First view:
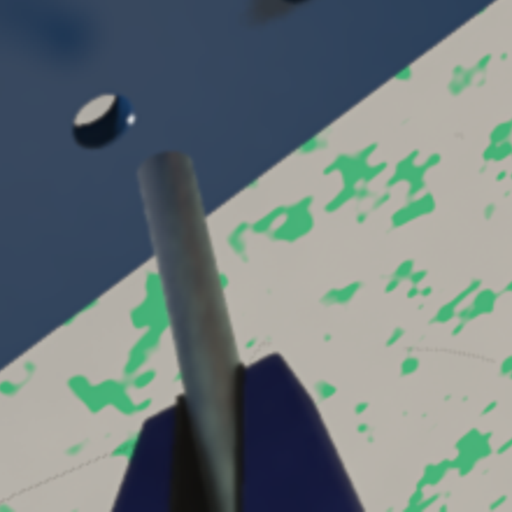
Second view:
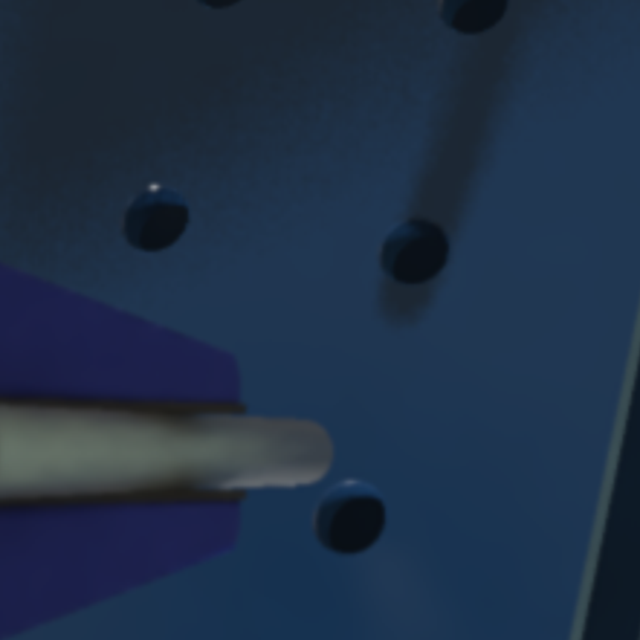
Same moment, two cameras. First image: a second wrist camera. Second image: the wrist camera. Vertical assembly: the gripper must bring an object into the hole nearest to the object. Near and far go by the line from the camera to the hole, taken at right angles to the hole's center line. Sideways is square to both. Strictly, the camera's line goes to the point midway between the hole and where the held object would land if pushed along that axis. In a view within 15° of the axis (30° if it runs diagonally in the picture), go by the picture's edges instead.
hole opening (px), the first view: (103, 122)
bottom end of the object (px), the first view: (165, 169)
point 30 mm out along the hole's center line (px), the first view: (264, 354)
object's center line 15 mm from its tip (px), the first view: (199, 319)
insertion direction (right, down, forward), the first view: [-0.50, -0.46, 0.73]
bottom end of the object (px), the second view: (302, 451)
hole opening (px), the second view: (349, 517)
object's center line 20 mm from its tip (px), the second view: (195, 451)
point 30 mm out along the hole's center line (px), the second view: (213, 386)
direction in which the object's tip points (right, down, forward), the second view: [0.17, 0.00, 0.99]
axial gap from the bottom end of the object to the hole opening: 9.9 mm
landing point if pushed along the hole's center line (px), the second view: (341, 491)
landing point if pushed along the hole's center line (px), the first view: (116, 101)

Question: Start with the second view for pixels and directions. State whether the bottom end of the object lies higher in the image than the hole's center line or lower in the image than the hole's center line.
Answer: higher

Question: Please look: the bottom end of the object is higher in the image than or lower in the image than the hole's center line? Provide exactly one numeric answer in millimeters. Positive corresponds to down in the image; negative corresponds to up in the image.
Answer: -2.1

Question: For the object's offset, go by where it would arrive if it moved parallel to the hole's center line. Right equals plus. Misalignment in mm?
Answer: -0.7 mm

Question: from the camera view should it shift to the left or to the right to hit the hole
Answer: to the right

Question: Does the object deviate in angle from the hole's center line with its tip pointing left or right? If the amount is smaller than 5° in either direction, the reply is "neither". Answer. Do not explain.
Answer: neither

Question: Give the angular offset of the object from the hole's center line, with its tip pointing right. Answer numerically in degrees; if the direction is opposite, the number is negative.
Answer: +1.6

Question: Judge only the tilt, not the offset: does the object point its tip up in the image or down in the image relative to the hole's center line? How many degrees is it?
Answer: 17.5° up

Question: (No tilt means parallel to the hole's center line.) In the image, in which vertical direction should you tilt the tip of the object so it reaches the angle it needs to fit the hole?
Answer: Down

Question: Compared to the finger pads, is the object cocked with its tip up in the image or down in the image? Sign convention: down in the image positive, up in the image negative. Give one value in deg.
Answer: 0.0
